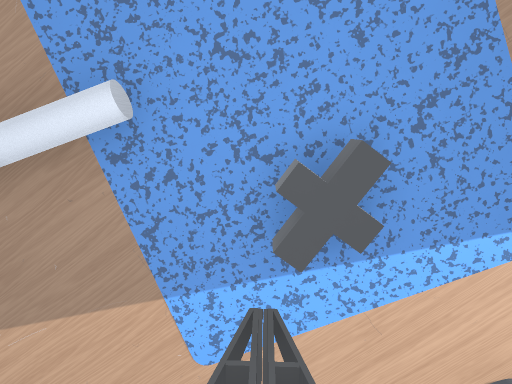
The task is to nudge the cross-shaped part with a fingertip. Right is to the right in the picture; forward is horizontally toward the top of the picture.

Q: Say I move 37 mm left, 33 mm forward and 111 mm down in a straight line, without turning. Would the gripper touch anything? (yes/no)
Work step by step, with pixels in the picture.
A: Path of the gripper's tip: [263, 318] to [209, 182]
Height above the table: 135 mm to 24 mm
Nothing is in the way.
Answer: no
